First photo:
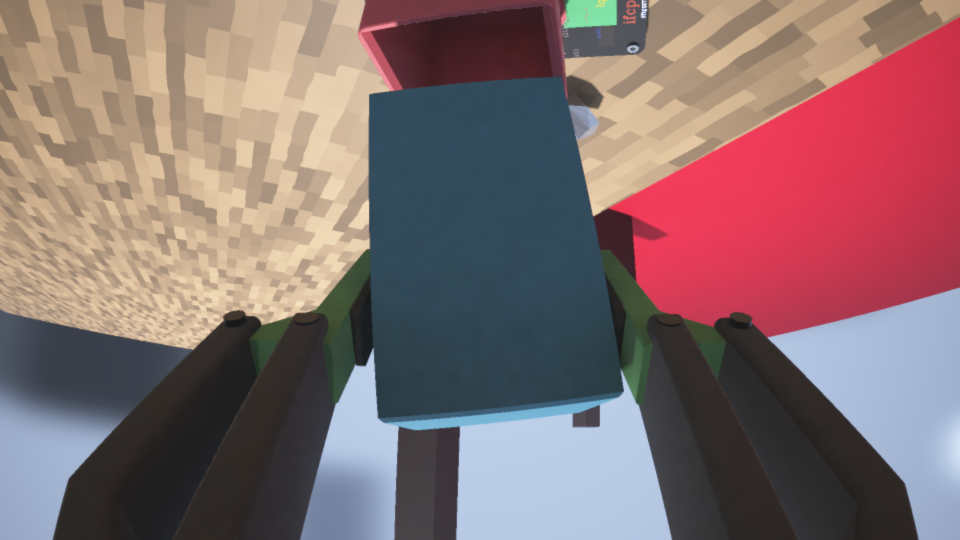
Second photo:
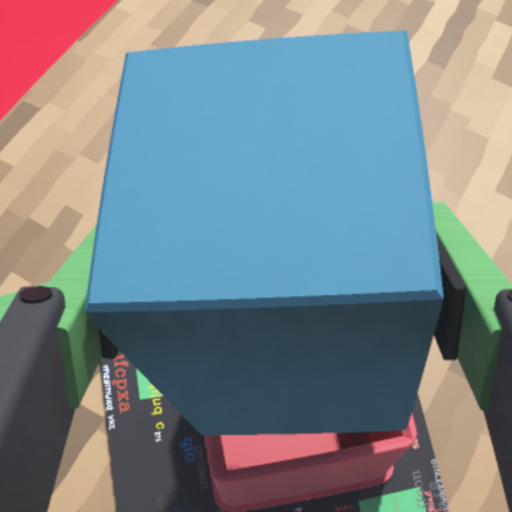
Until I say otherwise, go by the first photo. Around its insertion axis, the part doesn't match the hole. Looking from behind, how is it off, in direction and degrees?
Clockwise by 11°
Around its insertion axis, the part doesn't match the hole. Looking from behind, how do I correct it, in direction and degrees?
Counter-clockwise by 11°
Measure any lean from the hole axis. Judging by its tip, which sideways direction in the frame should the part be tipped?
Right
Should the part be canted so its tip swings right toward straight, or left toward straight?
Right
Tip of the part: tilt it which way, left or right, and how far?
7° to the right
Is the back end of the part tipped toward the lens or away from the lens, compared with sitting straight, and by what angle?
Toward the lens, 2°
